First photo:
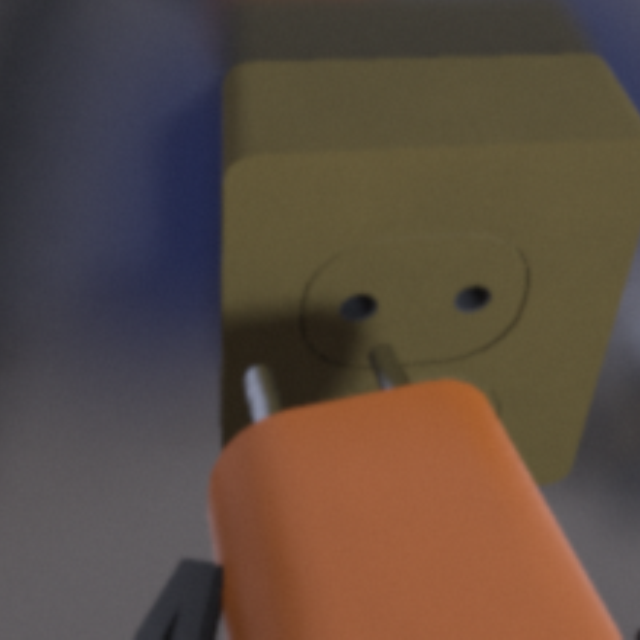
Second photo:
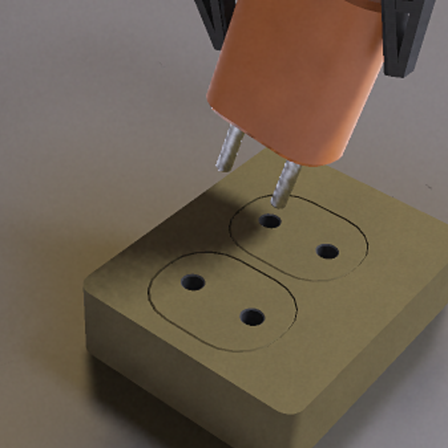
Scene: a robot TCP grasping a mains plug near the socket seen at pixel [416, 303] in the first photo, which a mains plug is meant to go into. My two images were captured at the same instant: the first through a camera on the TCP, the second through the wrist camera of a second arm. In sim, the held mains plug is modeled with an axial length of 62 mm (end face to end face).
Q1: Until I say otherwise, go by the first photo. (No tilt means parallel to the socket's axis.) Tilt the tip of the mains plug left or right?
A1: Right
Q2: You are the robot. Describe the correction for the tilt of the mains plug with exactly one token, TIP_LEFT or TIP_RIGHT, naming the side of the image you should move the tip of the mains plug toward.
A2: TIP_RIGHT
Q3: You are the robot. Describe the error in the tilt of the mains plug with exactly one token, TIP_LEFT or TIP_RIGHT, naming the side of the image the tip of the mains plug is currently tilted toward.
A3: TIP_LEFT
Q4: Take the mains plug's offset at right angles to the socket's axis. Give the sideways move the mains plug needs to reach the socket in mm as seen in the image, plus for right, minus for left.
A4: +16.4 mm
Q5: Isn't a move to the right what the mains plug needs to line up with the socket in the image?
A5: Yes
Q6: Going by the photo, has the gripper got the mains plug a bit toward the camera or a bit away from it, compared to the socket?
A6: A bit toward the camera, 2.2 mm.
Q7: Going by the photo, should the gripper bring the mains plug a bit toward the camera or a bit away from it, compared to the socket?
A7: A bit away from the camera, 2.2 mm.
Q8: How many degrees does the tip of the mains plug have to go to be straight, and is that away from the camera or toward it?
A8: 11°, toward the camera
